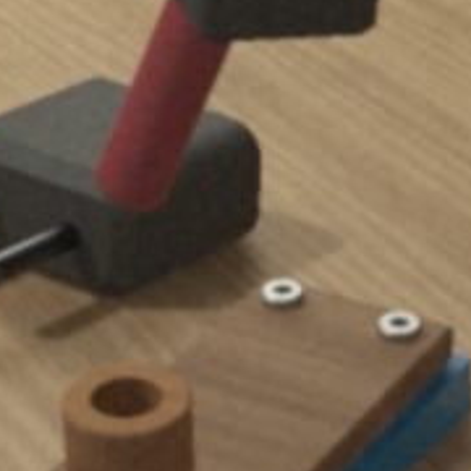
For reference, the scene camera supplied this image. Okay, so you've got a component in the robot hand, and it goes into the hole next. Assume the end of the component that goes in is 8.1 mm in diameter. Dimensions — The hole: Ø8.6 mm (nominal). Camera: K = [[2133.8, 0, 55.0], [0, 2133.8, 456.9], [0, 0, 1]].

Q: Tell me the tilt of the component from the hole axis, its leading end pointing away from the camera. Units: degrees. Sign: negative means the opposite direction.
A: -2
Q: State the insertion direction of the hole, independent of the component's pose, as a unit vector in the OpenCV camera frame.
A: [0.07, 0.82, 0.57]
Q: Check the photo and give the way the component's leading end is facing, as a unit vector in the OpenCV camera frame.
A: [-0.35, 0.79, 0.51]
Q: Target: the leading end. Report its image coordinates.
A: [125, 194]
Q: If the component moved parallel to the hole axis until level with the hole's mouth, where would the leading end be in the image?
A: [136, 405]
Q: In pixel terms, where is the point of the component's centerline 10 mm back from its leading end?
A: [160, 113]
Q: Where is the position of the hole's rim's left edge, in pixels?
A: [89, 399]
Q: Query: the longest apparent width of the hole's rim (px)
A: 75 px
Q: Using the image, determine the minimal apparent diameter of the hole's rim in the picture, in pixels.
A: 41 px
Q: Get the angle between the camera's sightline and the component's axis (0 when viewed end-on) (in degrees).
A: 67°
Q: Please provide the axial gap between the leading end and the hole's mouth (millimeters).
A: 27 mm
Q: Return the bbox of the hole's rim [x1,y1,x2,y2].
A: [89, 377, 163, 418]
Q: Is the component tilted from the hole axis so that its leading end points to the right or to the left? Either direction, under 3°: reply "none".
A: left
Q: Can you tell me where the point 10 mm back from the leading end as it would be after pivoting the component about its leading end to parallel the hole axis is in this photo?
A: [121, 109]
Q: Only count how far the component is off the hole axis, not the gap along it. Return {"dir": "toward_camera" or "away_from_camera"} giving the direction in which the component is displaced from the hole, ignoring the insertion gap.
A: {"dir": "toward_camera"}
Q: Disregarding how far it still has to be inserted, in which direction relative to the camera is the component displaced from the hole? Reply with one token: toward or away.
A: toward
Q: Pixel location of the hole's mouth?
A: [126, 397]
